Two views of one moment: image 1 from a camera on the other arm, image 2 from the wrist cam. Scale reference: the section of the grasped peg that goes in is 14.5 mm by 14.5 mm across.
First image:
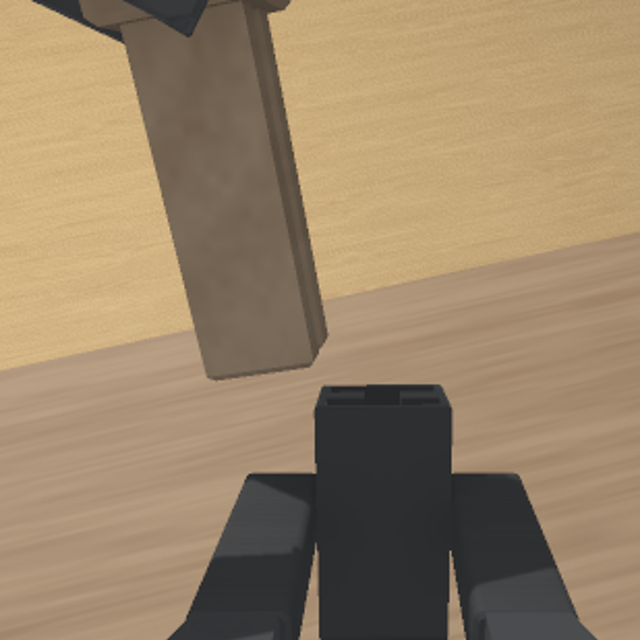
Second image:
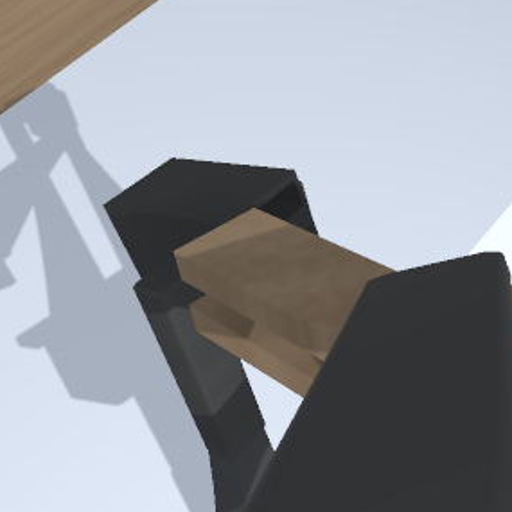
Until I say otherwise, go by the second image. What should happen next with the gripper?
Tilt the grasped peg's rear end 11.1° toward the top of the picture and 2.4° to the far side, pivoting on its tip. Turn it 5.7° counterclockwise, as seen from its rear end. Shift the grasped peg 6 mm toward the top of the picture and 15 mm to the far side. Then slide it straight in.
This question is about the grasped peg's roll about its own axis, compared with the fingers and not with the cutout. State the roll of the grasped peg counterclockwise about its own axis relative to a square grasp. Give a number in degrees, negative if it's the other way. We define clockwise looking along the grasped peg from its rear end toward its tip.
-6.7
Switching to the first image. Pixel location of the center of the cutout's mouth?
(382,394)
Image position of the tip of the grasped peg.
(271,361)
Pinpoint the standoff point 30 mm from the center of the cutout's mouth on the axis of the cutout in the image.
(382,153)
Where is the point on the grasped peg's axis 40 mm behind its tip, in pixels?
(202,40)
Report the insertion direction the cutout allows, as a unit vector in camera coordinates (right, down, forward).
[0.00, 0.96, 0.28]
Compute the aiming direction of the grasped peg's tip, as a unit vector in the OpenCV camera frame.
[0.16, 0.91, 0.39]
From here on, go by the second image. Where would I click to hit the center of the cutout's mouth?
(280,238)
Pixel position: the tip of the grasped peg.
(222,267)
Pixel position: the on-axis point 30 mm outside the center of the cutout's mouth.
(426,262)
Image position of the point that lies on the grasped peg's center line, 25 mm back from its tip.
(335,327)
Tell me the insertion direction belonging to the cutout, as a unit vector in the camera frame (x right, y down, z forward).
[-0.83, -0.10, 0.55]
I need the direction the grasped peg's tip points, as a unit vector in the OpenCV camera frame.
[-0.76, -0.28, 0.59]
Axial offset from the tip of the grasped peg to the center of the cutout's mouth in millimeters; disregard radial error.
4 mm
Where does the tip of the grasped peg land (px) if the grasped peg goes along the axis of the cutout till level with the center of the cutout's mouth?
(205,263)
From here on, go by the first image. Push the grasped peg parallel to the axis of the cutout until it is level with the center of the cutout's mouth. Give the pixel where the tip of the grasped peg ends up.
(272,388)
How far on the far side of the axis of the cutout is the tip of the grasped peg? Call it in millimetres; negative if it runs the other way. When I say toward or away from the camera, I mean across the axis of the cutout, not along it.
7
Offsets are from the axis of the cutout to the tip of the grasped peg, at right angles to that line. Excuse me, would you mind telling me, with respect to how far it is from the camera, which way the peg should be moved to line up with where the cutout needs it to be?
Nearer the camera
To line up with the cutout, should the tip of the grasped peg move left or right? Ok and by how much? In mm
Right, 15 mm
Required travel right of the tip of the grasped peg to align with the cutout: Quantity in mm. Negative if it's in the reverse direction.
15
